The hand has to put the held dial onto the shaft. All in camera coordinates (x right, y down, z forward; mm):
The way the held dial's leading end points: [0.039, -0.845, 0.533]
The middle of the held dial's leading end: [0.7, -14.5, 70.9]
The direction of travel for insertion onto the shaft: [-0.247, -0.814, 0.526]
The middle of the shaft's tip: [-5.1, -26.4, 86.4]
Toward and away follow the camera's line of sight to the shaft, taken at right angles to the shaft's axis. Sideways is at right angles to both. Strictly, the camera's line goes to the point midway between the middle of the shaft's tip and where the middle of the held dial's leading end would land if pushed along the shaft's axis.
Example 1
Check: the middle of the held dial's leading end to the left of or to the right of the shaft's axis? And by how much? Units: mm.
2.6 mm right
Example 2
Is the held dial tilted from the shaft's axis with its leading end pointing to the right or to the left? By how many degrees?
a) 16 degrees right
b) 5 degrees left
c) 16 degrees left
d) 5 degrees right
a
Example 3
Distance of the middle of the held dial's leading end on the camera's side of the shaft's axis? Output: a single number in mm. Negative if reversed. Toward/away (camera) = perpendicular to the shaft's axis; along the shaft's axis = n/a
+6.2
